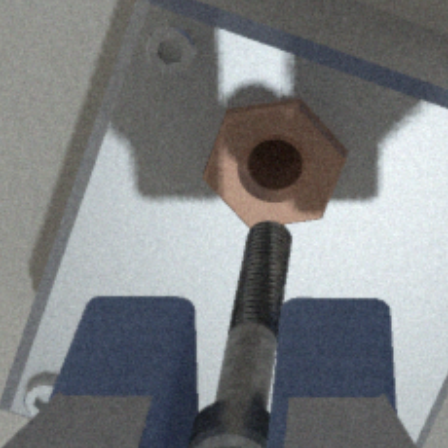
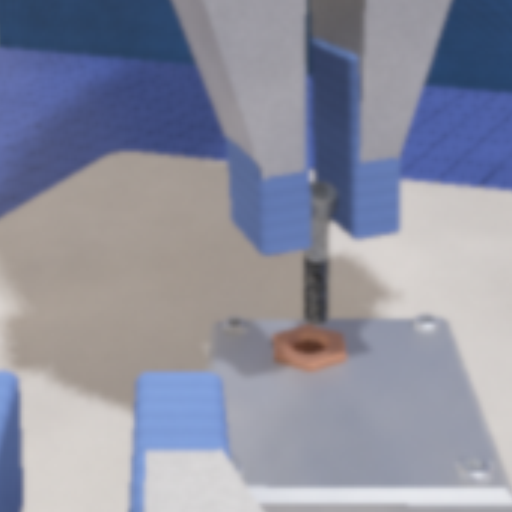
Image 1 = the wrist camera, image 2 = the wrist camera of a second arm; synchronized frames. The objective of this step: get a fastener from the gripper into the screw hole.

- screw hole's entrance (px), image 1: [274, 168]
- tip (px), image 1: [269, 237]
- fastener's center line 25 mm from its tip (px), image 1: [238, 419]
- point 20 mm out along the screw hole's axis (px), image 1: [262, 257]
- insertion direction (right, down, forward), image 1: [0.00, -0.28, 0.96]
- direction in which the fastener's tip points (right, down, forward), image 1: [0.05, -0.46, 0.89]
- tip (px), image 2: [315, 318]
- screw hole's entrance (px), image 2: [308, 343]
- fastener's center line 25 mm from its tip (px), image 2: [316, 212]
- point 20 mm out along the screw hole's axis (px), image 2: [306, 253]
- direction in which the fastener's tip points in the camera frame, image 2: [0.07, 0.88, 0.47]
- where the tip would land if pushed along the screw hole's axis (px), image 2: [316, 353]
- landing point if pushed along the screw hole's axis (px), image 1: [274, 203]
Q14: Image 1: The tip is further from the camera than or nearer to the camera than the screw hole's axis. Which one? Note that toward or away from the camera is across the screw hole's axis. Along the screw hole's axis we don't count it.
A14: further
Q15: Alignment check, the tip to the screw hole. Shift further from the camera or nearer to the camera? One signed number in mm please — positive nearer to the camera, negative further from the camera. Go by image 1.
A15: 4.3
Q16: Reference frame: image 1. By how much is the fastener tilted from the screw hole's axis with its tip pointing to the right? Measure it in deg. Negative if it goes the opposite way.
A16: 1
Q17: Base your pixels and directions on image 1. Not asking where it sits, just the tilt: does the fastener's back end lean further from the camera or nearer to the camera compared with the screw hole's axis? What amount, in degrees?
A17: further, 11°
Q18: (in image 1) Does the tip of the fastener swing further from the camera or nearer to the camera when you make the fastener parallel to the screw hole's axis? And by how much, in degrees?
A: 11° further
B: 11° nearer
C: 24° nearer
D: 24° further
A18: A
